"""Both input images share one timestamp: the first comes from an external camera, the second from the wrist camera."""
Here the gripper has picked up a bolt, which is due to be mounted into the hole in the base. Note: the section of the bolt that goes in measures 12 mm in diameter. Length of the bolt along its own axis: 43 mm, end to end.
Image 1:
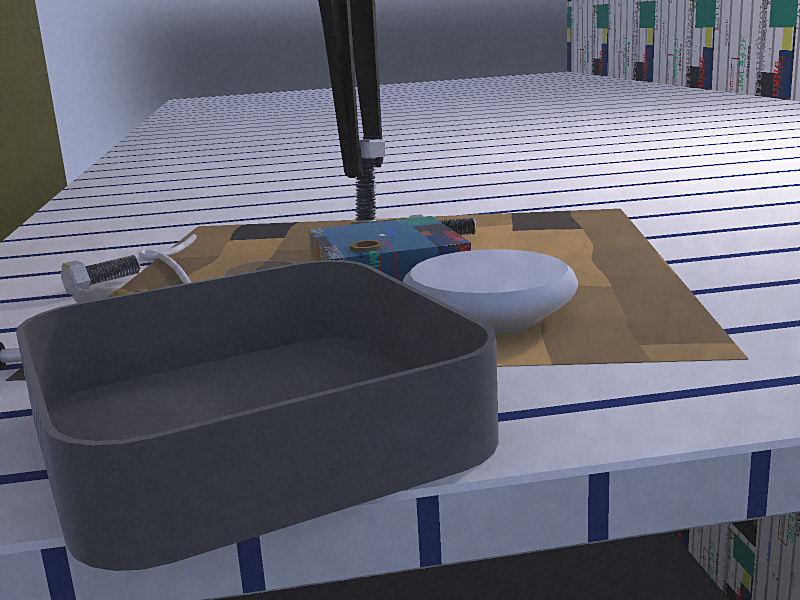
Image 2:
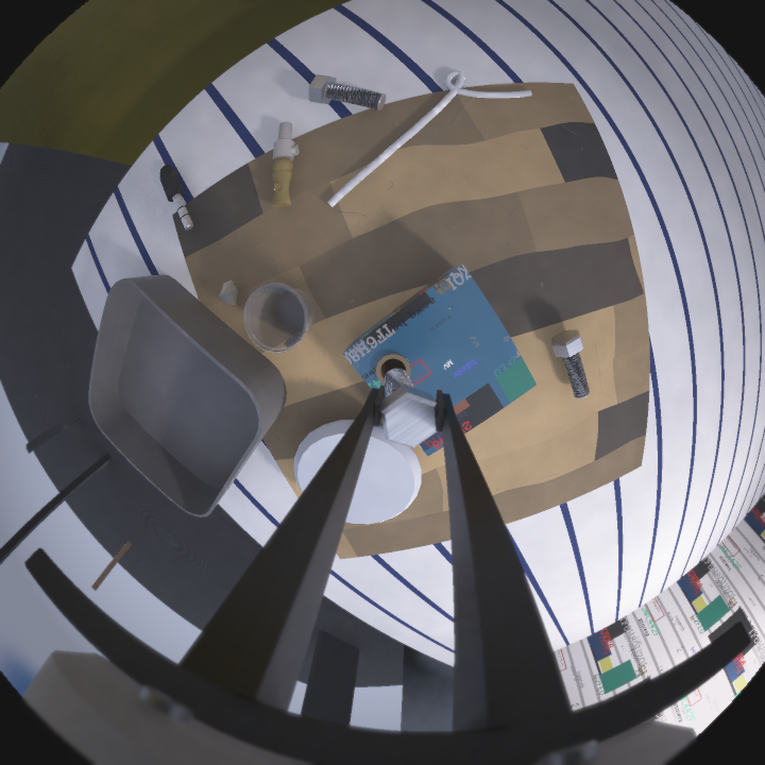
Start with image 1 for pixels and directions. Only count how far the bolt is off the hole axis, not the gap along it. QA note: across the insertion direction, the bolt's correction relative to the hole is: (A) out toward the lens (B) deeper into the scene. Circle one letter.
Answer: A
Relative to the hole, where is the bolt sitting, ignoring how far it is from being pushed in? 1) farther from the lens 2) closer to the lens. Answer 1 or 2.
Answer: 1
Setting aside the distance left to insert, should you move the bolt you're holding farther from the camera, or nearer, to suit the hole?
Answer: Nearer
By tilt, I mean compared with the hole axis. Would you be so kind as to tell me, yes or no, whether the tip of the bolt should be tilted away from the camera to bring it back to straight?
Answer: Yes
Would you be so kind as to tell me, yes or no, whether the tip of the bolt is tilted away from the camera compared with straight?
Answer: No
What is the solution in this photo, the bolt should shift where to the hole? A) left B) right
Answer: A
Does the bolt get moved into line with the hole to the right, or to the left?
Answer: left
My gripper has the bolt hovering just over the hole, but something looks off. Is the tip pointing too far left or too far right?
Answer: Too far left.
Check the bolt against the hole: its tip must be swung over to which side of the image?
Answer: Right
